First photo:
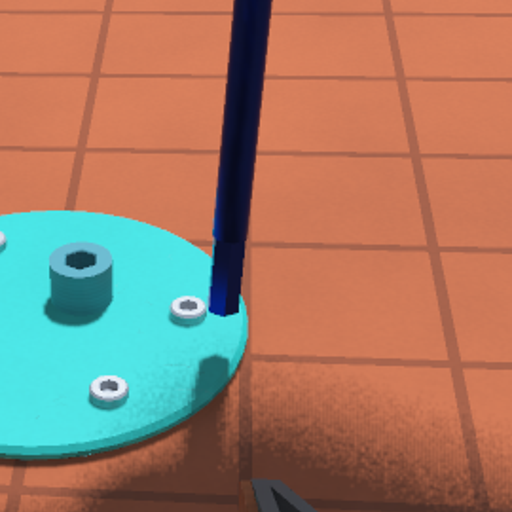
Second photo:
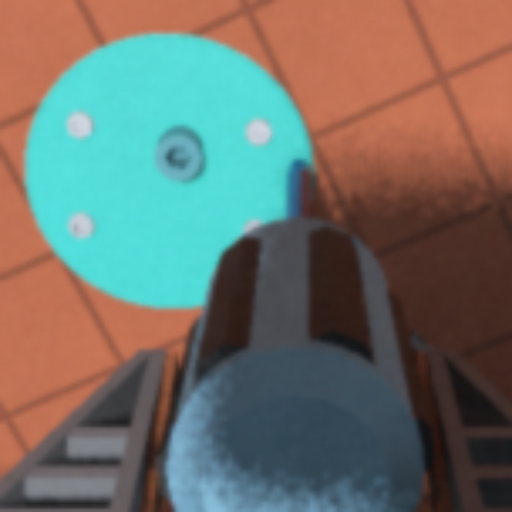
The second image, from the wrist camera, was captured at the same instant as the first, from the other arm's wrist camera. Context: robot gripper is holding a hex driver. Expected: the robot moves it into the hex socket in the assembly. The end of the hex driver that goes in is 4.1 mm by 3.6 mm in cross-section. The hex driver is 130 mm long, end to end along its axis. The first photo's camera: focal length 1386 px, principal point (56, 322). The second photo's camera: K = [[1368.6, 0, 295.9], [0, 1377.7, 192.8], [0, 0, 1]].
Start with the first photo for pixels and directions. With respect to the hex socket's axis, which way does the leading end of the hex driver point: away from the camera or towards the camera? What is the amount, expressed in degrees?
towards, 7 degrees

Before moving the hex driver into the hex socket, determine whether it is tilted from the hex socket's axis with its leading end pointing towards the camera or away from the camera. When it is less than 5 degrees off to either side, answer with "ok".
towards

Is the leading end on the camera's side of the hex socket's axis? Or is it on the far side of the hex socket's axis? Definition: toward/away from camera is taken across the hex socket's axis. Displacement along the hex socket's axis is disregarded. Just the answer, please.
camera's side

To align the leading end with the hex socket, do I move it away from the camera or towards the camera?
away

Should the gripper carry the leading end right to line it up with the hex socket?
no

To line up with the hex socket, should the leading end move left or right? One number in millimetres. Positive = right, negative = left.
-17.6

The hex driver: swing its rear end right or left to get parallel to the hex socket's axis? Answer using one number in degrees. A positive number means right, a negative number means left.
-4
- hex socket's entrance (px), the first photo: (80, 259)
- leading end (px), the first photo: (222, 309)
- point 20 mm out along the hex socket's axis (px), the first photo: (75, 120)
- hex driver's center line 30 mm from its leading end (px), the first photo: (246, 71)
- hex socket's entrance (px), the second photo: (177, 158)
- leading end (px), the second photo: (299, 168)
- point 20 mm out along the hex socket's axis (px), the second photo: (167, 198)
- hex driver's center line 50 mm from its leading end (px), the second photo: (298, 240)
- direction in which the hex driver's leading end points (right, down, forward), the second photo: [0.00, -0.21, 0.98]
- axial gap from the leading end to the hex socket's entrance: 0.4 mm
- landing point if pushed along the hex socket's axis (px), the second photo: (299, 168)
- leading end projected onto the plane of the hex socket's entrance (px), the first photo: (222, 312)
